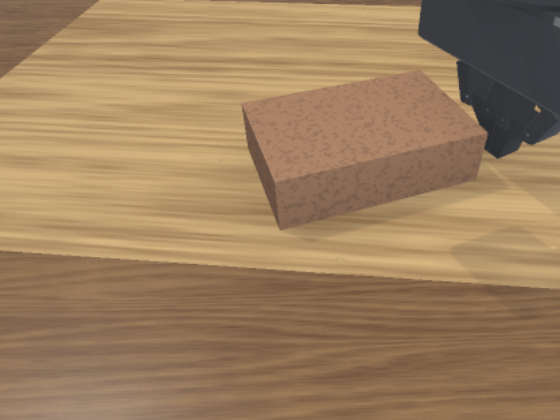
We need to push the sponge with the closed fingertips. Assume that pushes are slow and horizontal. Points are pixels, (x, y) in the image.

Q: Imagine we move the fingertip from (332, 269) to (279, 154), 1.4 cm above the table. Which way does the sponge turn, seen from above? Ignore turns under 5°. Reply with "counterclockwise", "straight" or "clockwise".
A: clockwise
